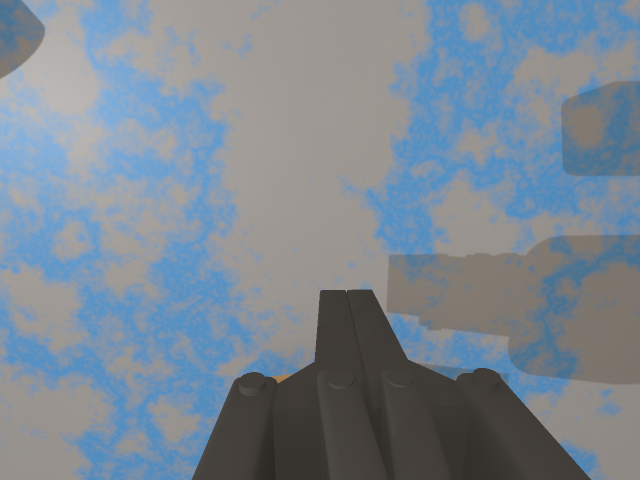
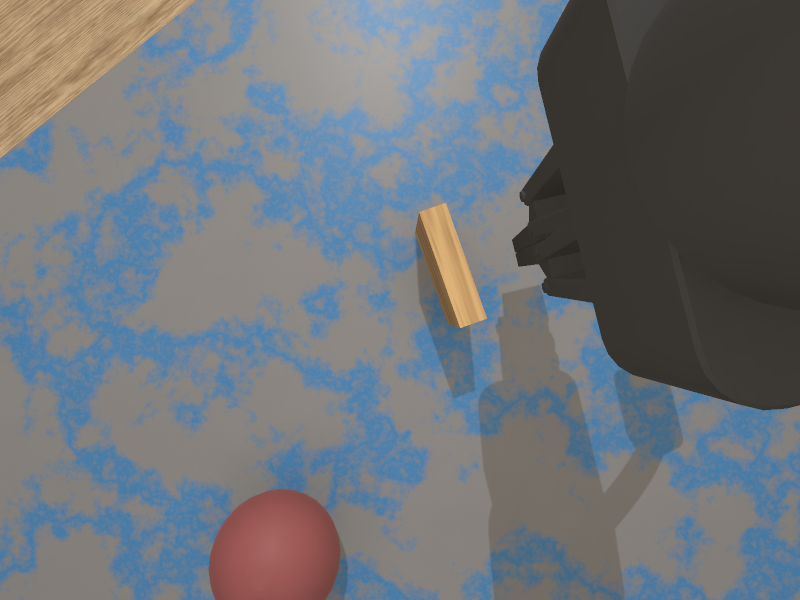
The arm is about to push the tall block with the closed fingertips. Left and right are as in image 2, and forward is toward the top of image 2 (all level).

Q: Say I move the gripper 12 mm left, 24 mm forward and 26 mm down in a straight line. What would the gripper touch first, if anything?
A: Nothing
